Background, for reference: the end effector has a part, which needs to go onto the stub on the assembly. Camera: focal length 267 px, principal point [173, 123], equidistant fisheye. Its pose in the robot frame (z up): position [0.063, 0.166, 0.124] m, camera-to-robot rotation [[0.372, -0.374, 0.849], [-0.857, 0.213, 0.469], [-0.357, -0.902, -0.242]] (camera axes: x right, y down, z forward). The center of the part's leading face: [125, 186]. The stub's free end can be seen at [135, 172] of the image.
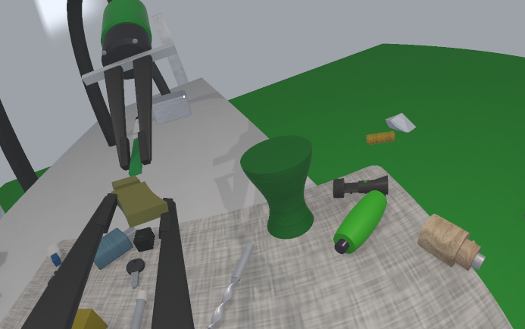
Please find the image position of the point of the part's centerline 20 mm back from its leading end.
[134, 198]
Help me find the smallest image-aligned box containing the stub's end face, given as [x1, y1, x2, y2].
[127, 168, 142, 177]
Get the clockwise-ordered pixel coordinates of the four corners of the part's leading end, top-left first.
[111, 182], [135, 174], [138, 190], [115, 197]
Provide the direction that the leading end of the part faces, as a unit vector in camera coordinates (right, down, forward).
[-0.44, -0.14, 0.89]
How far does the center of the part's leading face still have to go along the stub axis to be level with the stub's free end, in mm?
14 mm
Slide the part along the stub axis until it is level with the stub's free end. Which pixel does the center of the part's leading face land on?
[126, 176]
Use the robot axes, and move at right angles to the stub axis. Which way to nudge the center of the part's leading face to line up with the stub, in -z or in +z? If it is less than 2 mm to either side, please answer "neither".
neither
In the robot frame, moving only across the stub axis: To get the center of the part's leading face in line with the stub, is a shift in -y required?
yes
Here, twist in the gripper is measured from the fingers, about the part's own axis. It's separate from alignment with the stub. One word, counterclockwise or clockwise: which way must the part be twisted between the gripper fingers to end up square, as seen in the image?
clockwise
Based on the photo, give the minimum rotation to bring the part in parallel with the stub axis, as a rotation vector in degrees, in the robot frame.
[2, 1, -23]
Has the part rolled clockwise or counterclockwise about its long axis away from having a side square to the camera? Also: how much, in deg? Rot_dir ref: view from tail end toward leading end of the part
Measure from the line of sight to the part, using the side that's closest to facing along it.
23° clockwise
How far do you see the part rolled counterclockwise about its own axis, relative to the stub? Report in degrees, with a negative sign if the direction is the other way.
-15
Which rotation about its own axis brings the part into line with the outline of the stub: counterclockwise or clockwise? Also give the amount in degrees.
15° counterclockwise
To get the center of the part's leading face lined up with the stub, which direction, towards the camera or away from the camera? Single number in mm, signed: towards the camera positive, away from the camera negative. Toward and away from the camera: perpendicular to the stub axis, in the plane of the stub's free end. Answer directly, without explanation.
+3
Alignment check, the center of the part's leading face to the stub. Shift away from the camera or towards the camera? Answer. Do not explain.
towards
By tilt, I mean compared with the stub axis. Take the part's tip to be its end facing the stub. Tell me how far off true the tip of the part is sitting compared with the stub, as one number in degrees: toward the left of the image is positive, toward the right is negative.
20°
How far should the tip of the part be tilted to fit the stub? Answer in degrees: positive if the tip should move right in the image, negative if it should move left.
+20°
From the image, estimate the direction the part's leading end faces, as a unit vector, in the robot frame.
[0.64, 0.76, 0.07]
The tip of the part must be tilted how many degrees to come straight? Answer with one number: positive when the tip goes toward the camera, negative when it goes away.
+13°
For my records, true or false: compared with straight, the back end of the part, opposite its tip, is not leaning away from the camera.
True
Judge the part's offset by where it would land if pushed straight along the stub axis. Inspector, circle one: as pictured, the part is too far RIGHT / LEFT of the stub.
Left
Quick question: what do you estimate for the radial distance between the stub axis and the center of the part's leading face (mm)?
7
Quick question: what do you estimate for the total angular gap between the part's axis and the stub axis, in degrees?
23
